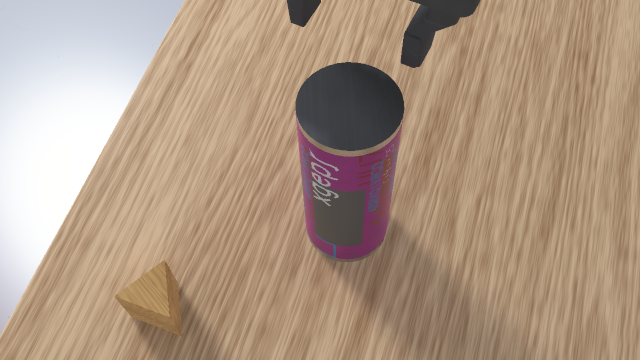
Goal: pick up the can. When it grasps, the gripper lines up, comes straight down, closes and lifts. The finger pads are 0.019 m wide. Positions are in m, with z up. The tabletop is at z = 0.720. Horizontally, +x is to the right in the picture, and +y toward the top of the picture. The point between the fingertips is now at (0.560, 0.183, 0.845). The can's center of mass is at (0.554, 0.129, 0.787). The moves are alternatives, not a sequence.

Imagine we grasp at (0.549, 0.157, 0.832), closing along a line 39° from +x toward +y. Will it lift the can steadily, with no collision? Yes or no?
No

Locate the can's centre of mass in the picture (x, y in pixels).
(347, 173)

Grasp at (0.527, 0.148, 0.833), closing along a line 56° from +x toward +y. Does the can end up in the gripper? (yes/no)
no
